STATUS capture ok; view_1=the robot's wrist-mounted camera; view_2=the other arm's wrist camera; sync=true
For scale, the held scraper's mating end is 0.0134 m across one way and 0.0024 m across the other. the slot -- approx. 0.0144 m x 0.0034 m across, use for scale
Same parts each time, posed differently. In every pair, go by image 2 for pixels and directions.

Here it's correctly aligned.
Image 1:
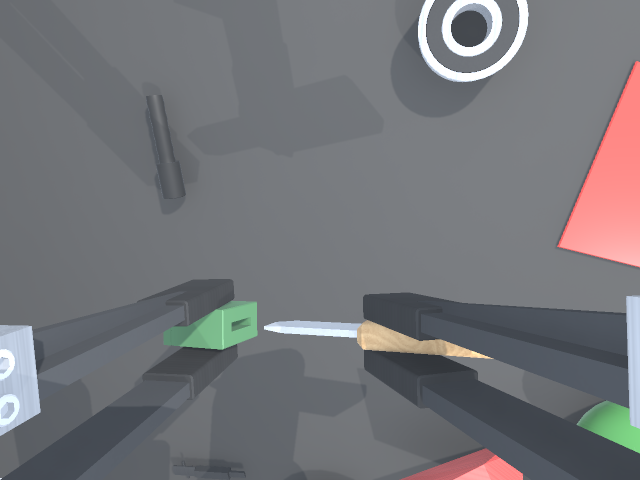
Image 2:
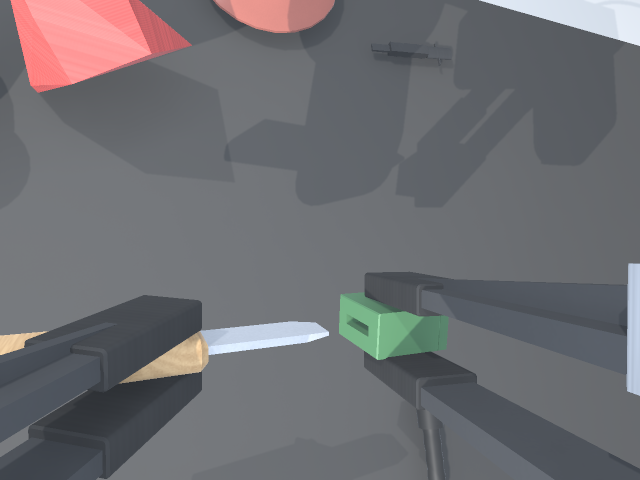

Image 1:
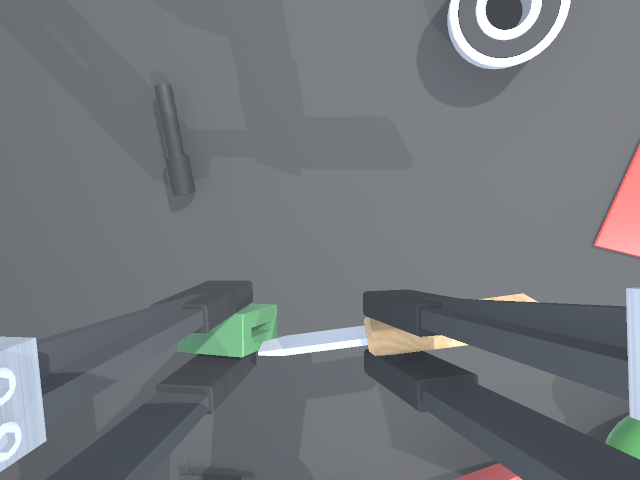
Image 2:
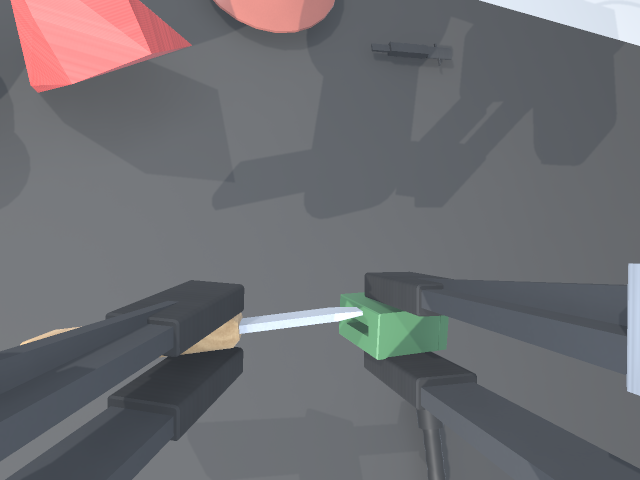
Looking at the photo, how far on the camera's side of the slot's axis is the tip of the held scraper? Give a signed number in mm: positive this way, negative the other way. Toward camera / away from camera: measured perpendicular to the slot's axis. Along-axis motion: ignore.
5.8
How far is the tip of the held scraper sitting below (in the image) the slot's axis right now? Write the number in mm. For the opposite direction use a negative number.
-4.3
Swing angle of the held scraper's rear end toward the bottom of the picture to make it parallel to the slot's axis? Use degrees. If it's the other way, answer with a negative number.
-1
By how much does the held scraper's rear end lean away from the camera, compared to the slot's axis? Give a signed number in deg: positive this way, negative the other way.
19
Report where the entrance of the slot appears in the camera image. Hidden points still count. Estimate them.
(356, 324)

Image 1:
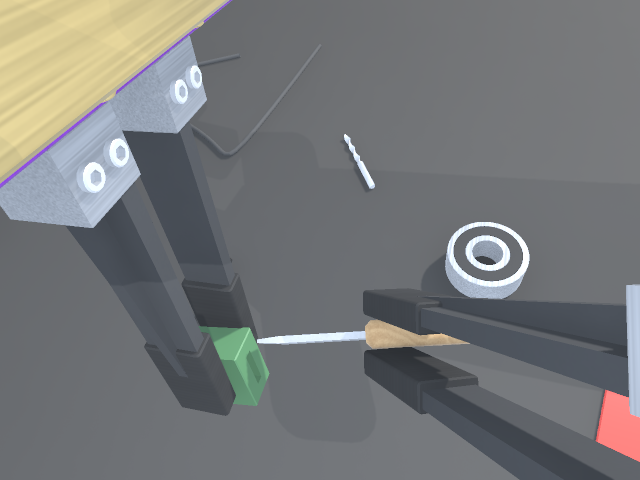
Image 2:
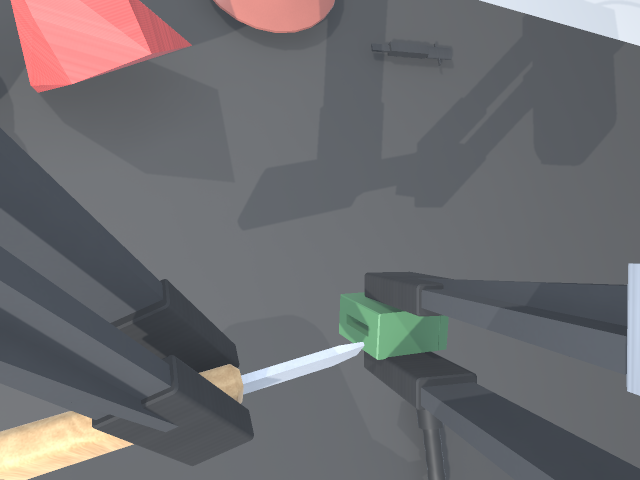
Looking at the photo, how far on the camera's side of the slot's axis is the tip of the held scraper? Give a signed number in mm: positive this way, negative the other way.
6.4
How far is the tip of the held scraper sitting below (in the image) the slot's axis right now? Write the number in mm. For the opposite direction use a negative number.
7.4
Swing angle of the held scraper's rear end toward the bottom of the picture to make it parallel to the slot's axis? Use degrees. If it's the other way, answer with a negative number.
-9
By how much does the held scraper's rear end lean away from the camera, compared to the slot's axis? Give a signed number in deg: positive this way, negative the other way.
9
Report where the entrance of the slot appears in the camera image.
(356, 324)

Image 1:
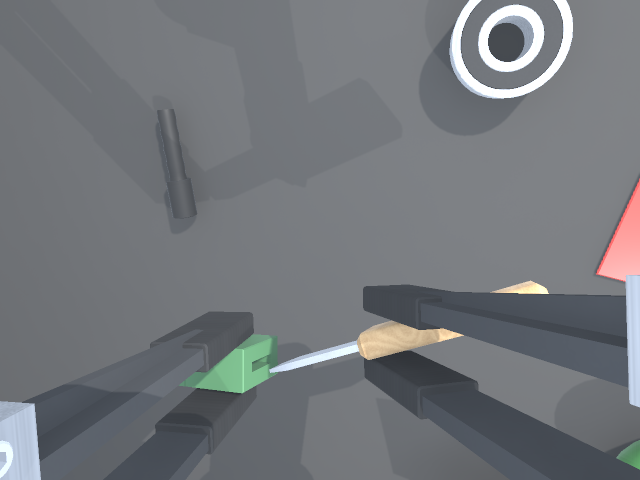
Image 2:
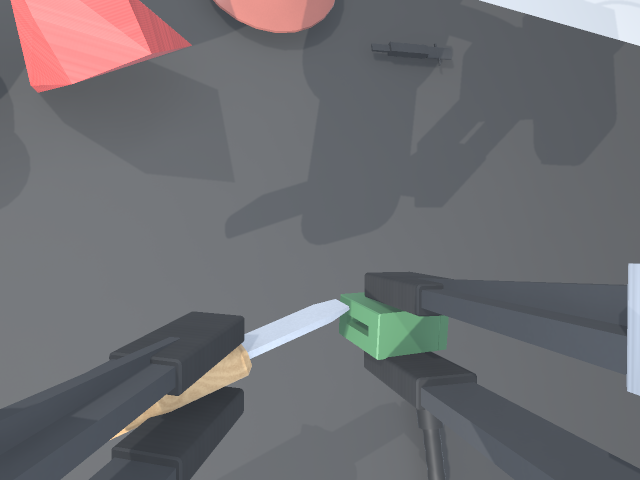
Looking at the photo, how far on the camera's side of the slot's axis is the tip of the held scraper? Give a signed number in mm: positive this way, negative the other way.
-8.0
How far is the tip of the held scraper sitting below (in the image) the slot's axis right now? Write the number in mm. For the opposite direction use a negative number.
-7.3
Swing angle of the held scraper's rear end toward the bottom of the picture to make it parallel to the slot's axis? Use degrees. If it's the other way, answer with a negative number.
-17
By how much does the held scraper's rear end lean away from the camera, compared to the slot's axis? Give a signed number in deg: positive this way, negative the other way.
6
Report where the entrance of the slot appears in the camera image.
(356, 324)
